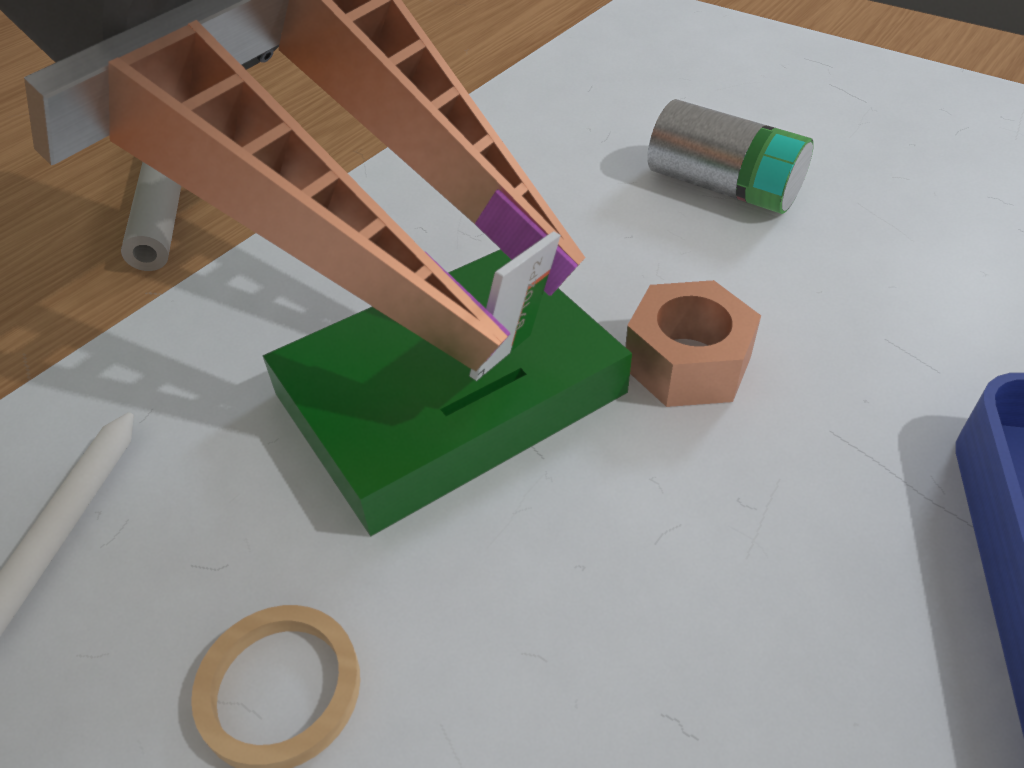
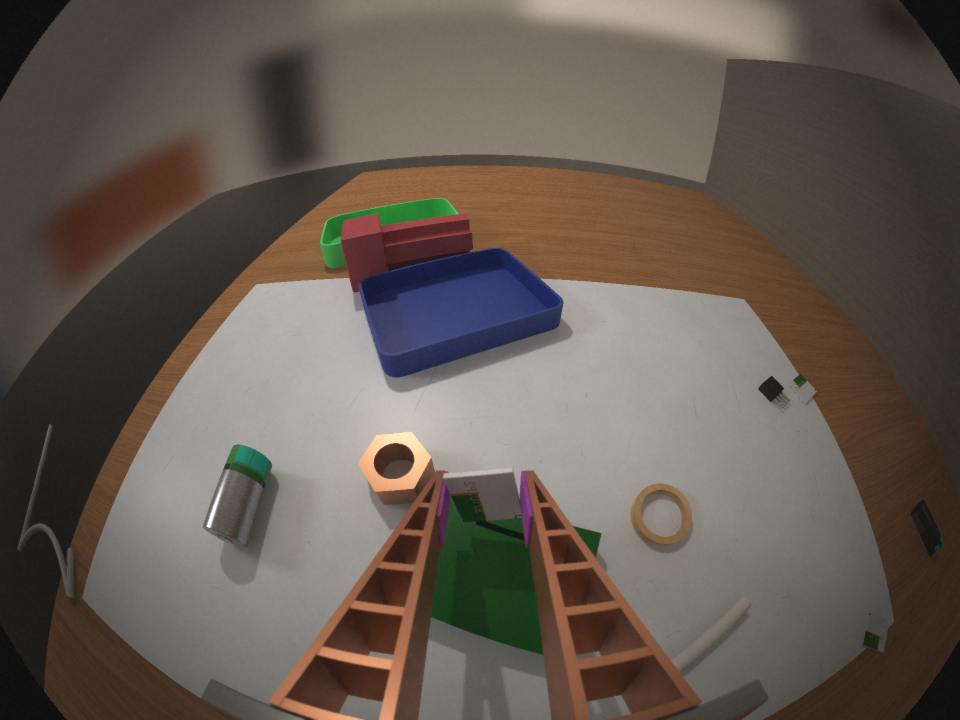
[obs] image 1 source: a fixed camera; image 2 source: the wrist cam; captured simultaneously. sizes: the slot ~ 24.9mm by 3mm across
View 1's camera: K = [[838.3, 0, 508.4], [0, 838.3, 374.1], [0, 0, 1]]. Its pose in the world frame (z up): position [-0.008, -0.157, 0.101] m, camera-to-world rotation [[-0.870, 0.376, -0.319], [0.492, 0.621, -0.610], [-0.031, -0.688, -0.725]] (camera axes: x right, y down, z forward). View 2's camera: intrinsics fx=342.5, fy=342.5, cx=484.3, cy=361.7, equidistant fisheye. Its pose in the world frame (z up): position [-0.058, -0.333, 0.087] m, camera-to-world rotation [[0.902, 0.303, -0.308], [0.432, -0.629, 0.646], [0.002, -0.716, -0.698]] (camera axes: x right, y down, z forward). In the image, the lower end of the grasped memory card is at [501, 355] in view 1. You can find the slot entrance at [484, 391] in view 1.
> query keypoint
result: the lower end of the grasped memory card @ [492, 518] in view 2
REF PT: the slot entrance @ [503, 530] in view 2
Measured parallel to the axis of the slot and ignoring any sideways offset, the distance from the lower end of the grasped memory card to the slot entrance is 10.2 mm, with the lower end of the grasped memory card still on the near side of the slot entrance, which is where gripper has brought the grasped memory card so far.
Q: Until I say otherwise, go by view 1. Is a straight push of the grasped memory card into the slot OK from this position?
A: No. Tilt the grasped memory card's top 13.8 deg to the left and 2.1 deg toward the viewer, pivoting on its bottom. Roll it 20.8 deg clockwise, as seen from its top. Shift the grasped memory card 0.48 cm to the left and 0.24 cm toward the viewer. Then guide it straight in.
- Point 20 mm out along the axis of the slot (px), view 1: [479, 335]
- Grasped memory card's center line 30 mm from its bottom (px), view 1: [527, 259]
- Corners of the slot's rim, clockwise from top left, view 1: [439, 409], [520, 367], [527, 374], [445, 416]
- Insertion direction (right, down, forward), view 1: [0.03, 0.69, 0.73]
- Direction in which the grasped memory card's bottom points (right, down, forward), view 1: [-0.21, 0.71, 0.67]
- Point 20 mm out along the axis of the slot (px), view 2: [506, 515]
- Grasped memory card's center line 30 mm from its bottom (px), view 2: [478, 476]
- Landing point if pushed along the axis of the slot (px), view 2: [492, 526]
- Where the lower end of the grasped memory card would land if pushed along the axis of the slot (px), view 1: [502, 383]
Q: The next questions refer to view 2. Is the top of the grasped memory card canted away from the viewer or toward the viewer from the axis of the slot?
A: Away
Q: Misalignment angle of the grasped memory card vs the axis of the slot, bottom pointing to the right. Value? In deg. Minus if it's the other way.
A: 11.3
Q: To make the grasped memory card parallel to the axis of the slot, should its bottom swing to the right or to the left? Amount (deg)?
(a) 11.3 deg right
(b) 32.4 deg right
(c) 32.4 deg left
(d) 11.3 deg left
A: d
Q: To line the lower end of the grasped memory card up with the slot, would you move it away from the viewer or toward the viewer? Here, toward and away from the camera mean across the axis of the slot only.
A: Toward
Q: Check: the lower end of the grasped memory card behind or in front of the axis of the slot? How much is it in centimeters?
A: Behind, 0.16 cm
